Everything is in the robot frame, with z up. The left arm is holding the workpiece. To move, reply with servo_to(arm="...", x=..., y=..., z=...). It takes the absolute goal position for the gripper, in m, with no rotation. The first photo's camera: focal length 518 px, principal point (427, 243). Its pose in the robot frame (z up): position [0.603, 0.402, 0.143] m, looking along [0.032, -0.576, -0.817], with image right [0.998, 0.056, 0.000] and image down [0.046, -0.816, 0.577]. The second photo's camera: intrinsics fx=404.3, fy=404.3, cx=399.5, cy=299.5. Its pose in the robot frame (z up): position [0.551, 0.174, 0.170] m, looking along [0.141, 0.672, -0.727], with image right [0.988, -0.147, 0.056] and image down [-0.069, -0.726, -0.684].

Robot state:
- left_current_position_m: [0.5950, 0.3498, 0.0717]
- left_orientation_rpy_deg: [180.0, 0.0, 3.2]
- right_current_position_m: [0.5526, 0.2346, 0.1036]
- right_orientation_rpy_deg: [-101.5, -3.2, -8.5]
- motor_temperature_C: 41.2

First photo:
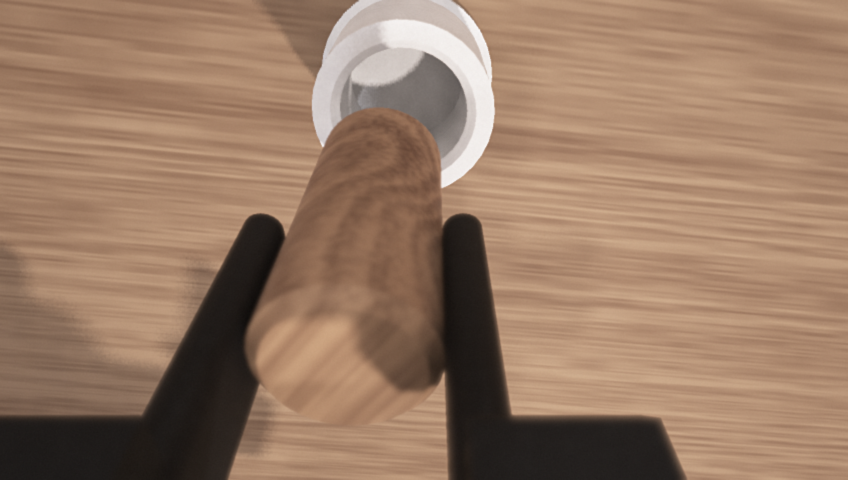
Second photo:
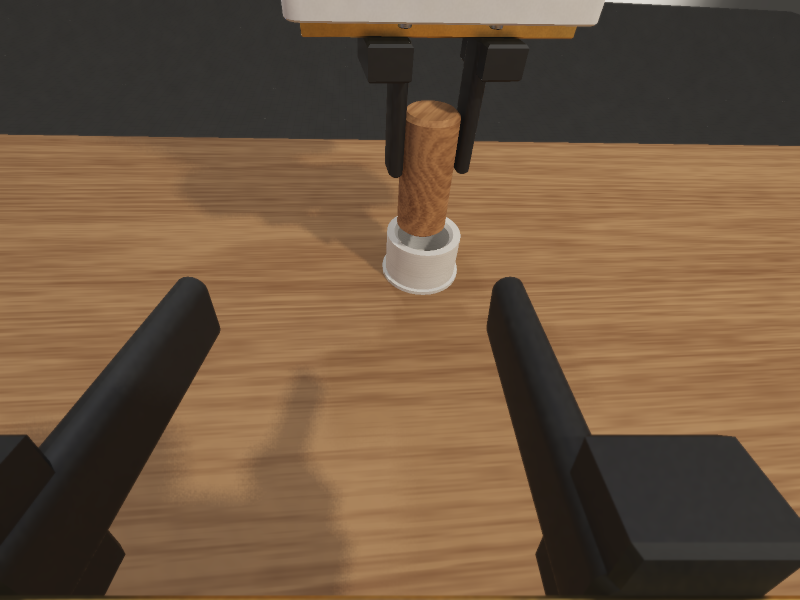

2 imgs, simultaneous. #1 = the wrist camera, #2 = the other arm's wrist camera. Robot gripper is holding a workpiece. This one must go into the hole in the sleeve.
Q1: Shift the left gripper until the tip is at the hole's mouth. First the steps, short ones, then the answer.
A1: Now at [0.5950, 0.3498, 0.0717]
Move by [0.0040, 0.0065, -0.0102]
x: 0.5950 + 0.0040 = 0.5990
y: 0.3498 + 0.0065 = 0.3563
z: 0.0717 - 0.0102 = 0.0615
=> servo_to(arm="left", x=0.5990, y=0.3563, z=0.0615)

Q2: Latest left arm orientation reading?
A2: [180.0, 0.0, 3.2]

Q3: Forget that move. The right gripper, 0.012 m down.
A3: servo_to(arm="right", x=0.5526, y=0.2346, z=0.0916)
